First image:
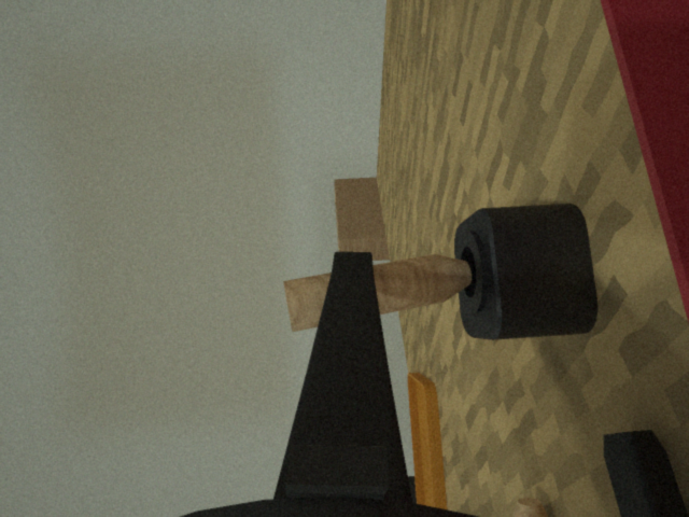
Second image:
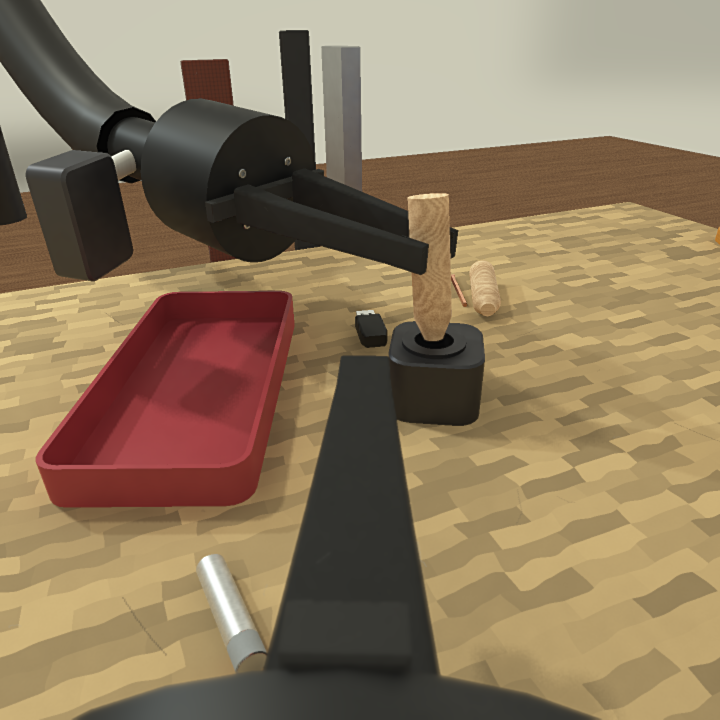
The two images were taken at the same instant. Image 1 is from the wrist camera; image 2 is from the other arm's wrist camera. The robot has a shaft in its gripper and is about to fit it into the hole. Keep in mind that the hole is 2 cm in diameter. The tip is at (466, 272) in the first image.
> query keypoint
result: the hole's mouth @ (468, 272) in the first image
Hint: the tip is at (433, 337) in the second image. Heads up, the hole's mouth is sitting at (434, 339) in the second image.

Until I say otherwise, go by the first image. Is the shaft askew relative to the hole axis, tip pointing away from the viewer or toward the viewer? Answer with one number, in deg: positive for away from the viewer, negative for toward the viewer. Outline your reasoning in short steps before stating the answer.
If it were straight, the shaft would be seen about 73° from end-on
It's seen about 68° from end-on
Its tail end leans 73 - 68 = 5° toward the viewer, so its tip points away from the viewer
Answer: 5
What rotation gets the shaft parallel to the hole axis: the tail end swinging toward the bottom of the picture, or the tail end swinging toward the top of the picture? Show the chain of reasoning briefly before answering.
Tip at (466, 272)
50 mm back along its center line: (339, 296)
If it were straight, that would be at (337, 280)
The difference has a component of 16.0 px toward the bottom of the picture
At about 2.66 px/mm, that's 16.0 / 2.66 = 6.0 mm
Its tail end leans asin(6.0 / 50) = 7° that way, so its tip points toward the top of the picture
Answer: up
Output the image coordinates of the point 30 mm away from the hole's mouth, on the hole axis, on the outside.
(391, 276)
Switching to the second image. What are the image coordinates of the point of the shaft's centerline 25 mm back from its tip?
(431, 289)
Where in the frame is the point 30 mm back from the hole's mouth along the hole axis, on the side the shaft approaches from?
(437, 284)
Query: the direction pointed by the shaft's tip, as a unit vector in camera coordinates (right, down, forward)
[0.08, 0.93, 0.37]
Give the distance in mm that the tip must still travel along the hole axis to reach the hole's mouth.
0.9 mm
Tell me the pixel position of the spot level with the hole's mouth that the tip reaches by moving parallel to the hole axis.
(433, 339)
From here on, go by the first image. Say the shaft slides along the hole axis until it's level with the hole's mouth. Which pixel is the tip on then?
(468, 272)
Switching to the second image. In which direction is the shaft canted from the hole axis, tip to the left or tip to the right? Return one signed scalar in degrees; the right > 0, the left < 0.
5
